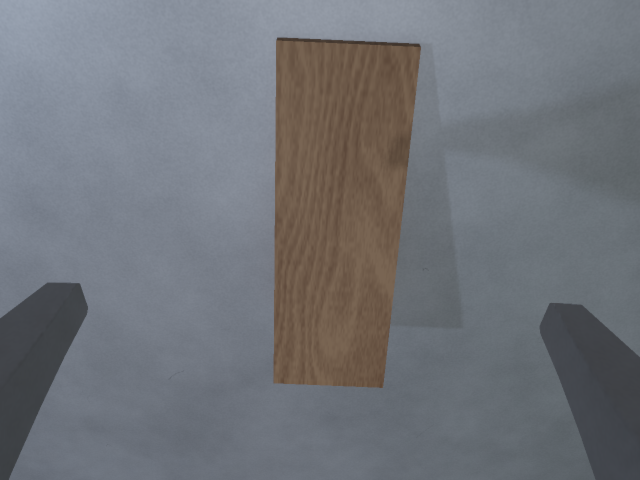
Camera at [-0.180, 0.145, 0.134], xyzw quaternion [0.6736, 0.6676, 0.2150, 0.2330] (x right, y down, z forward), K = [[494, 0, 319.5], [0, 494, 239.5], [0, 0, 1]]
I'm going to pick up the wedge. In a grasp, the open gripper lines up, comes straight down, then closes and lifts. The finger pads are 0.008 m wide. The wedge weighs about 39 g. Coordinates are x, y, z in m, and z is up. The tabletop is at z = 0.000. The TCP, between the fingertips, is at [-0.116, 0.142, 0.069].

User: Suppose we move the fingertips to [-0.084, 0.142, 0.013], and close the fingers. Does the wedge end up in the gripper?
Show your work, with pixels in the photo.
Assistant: Open fingertips: [190, 245] and [458, 257]
Their height above the table: 0.013 m
Way in: clear.
The fingers overlap it by 0.007 m from their tips.
Width at the pads: 0.036 m
Once gripped, the pads press on it head-on.
Weight: about 39 g
Center of mass: [334, 262], 0.006 m horizontally from the middle of where it's gripped
The pads can hold that.
Answer: Yes

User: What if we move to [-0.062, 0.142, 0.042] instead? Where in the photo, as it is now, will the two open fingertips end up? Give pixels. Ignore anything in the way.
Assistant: [178, 367] and [464, 379]
